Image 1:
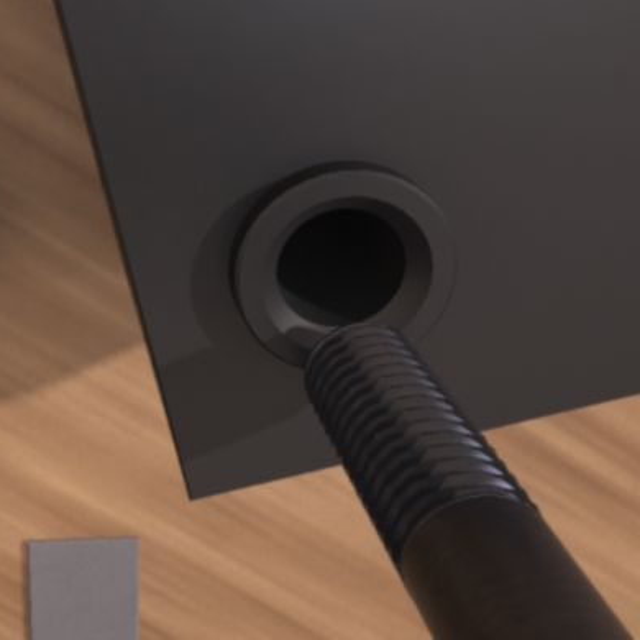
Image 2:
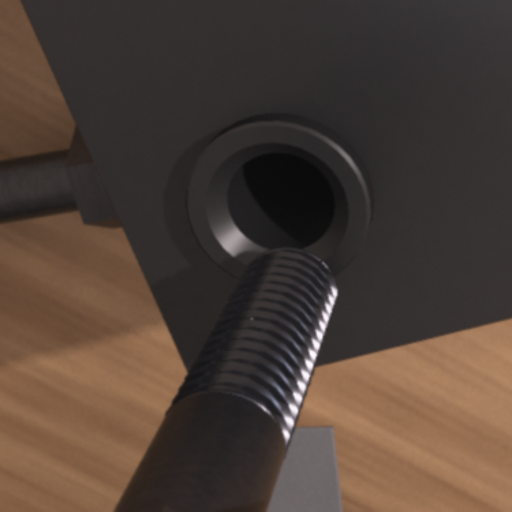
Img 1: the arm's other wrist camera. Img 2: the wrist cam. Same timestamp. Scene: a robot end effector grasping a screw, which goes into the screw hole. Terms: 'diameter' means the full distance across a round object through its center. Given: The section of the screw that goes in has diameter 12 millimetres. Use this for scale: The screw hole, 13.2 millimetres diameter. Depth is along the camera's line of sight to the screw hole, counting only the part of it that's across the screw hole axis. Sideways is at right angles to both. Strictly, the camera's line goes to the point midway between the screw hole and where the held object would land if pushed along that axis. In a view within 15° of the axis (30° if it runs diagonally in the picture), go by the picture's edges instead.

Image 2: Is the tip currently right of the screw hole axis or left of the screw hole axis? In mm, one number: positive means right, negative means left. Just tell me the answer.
5.5
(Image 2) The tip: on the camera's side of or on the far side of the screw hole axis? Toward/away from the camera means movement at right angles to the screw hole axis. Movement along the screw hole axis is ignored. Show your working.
Image 2: tip at x=290, y=288, screw hole at x=277, y=209
Image 1: tip at x=359, y=371, screw hole at x=346, y=276
Let g be the gap along the axis, d the offset away from image 2's camera, and s the offset to the right in image 2
s ≈ 5.5 mm
In image 2 it looks 7.6 mm out along the axis: 0.46 g + 0.89 d - 0.04 s = 7.6
In image 1 it looks -4.4 mm across the axis (right is positive): -0.9 d + 0.43 s = -4.4
Solving: g = 2.5 mm, d = 7.5 mm
Final answer: Far side
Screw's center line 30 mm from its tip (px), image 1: x=481, y=565
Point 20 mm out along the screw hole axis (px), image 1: x=417, y=375
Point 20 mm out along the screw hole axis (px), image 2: x=232, y=291
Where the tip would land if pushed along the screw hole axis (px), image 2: x=294, y=278
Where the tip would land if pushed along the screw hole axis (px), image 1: x=352, y=359
